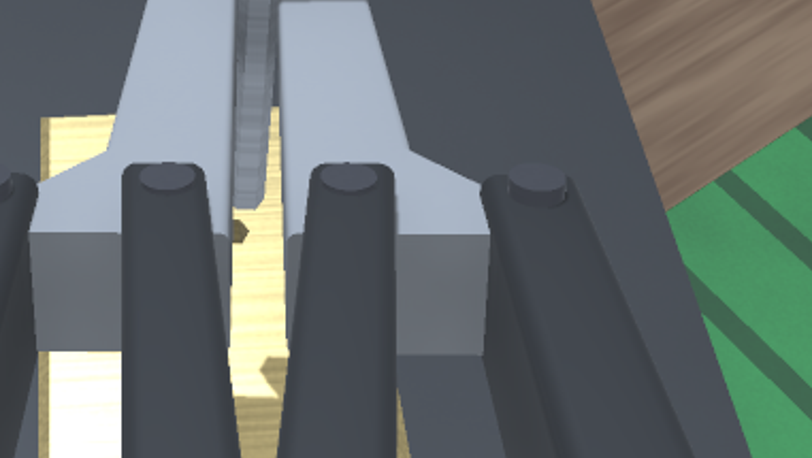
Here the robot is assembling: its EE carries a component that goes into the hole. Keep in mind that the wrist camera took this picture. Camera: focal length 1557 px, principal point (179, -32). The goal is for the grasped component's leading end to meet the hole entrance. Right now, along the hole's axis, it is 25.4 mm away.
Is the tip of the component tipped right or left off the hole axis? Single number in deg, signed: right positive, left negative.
-1
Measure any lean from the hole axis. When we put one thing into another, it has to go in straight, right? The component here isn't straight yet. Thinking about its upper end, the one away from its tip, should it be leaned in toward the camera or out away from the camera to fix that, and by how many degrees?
In toward the camera, 4 degrees.
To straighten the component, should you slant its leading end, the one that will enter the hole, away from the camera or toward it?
away
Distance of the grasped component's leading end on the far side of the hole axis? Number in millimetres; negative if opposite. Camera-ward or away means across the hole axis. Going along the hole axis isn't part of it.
-14
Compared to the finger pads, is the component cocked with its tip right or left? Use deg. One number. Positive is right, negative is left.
-3
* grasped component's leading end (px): (245, 199)
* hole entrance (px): (232, 231)
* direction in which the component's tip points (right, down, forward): [-0.02, 0.76, 0.65]
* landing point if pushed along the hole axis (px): (241, 314)
